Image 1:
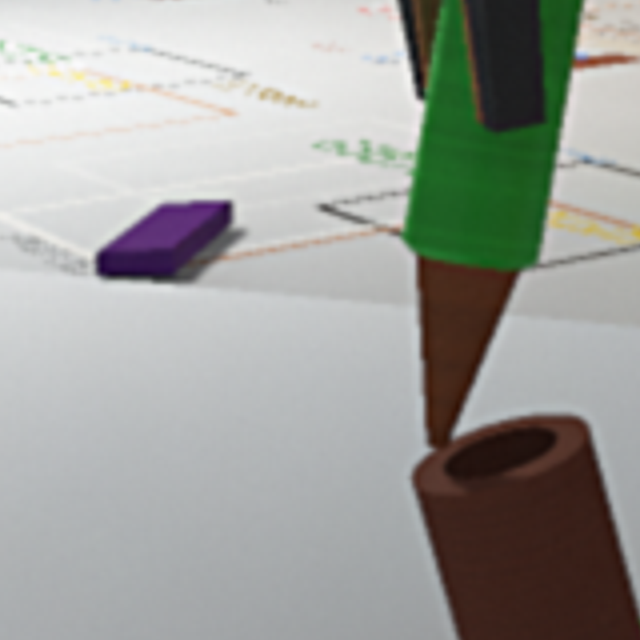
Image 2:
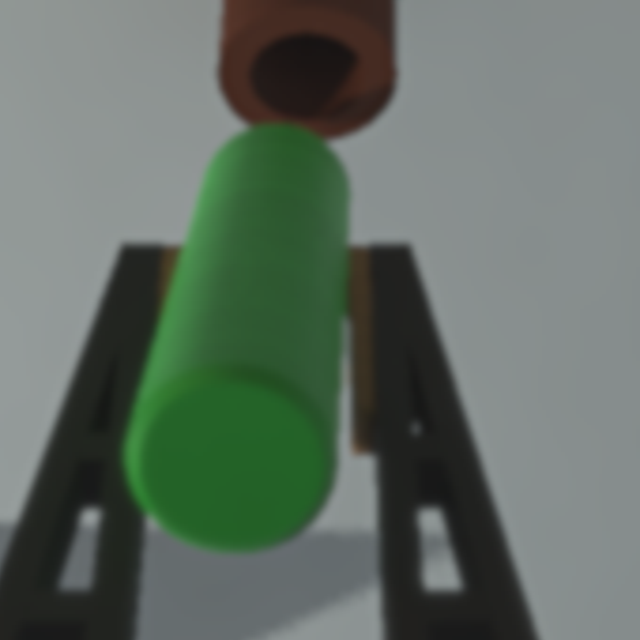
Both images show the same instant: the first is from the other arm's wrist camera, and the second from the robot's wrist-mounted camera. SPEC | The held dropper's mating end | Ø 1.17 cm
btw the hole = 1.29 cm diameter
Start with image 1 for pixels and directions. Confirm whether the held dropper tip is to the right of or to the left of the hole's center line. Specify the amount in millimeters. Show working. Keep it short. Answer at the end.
Tip at (436, 446), hole at (500, 452)
Gap along the axis ≈ 2.5 mm
Pushed straight in, it lands at (442, 467)
Its miss has a component of 60.0 px to the left
Scale that way ≈ 9.43 px/mm
Offset = 60.0 / 9.43 = 6.4 mm
Answer: left, 6.4 mm
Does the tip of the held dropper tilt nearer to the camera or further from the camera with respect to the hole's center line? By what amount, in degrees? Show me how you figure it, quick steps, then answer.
If it were straight, the held dropper would be seen about 71° from end-on
It's seen about 80° from end-on
Its tail end leans 80 - 71 = 9° further from the camera, so its tip points nearer to the camera
Answer: nearer, 9°
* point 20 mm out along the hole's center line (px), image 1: (452, 281)
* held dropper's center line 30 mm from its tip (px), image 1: (484, 173)
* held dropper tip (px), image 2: (286, 132)
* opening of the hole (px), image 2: (307, 77)
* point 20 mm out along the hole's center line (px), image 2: (304, 207)
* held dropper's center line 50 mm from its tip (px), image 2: (258, 302)
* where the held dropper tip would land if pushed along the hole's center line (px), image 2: (287, 117)
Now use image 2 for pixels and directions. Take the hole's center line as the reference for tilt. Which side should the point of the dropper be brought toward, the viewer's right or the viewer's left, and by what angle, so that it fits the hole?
The viewer's left, 2°
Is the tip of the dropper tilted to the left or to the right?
The tip is tilted to the right.
